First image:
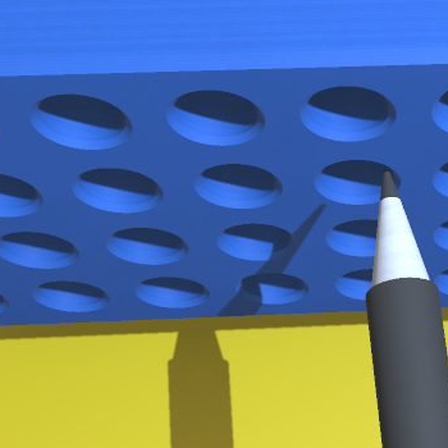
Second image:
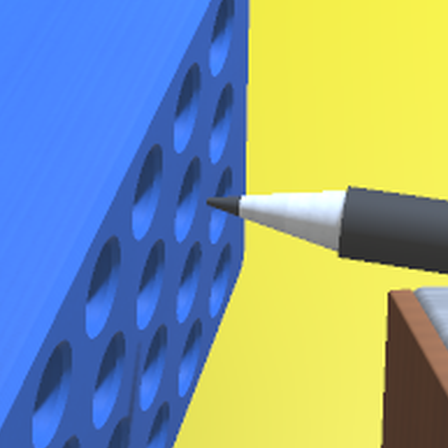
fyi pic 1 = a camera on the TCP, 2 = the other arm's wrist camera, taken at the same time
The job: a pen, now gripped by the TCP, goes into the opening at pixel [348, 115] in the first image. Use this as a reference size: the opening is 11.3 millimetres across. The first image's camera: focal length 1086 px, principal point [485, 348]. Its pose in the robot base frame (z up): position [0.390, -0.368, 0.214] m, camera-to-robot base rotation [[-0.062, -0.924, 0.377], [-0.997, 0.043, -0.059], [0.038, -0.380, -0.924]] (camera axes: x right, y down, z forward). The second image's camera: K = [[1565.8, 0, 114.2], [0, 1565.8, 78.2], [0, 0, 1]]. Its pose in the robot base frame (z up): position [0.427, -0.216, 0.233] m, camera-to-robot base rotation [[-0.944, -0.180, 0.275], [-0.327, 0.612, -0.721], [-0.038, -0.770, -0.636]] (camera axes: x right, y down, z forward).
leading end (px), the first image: [386, 173]
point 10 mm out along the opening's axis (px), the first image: [349, 178]
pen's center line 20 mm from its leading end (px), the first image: [403, 303]
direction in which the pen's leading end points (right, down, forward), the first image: [-0.14, -0.92, 0.37]
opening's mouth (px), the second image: [148, 191]
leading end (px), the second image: [207, 201]
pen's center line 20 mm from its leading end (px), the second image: [354, 223]
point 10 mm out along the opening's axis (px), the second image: [220, 207]
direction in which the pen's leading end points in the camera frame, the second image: [-0.97, -0.13, 0.22]
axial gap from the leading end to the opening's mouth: 7 mm
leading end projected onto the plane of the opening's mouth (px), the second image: [159, 191]
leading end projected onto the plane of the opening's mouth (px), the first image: [385, 131]
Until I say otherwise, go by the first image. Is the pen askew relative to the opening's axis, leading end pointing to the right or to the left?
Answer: left
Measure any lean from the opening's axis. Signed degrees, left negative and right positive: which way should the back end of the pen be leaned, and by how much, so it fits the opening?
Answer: -5°
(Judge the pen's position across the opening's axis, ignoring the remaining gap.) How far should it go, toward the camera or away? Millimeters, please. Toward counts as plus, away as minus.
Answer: +4 mm
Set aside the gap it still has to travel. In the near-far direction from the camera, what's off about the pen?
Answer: It's too far from the camera.
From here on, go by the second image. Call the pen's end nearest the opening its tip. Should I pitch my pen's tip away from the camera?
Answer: Yes.
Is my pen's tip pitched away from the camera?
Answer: No.
